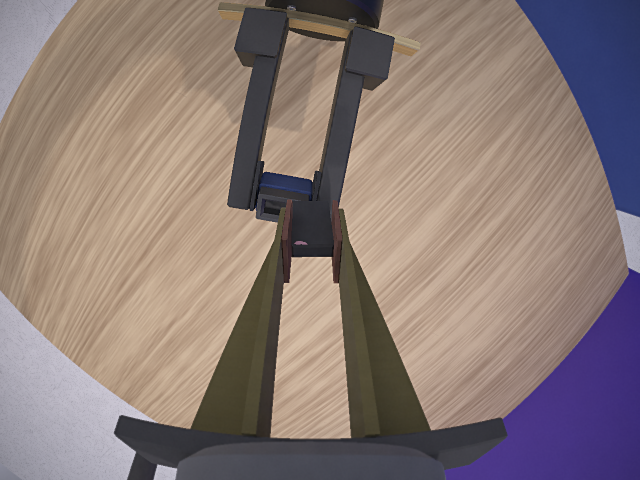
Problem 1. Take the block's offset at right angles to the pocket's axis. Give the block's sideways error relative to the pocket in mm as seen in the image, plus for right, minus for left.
+15 mm

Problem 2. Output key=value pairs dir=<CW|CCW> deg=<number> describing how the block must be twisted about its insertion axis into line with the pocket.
dir=CW deg=11

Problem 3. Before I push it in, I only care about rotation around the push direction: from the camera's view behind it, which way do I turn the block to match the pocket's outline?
Clockwise

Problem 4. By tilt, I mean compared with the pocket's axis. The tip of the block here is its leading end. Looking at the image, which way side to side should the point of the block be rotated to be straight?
Right

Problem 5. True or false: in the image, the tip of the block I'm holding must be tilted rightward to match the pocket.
True

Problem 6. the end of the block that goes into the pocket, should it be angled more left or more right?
right

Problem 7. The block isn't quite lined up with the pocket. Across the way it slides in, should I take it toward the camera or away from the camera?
away

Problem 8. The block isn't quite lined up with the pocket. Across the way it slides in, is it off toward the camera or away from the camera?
toward

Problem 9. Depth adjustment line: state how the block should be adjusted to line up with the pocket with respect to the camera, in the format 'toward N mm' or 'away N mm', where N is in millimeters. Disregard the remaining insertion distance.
away 7 mm
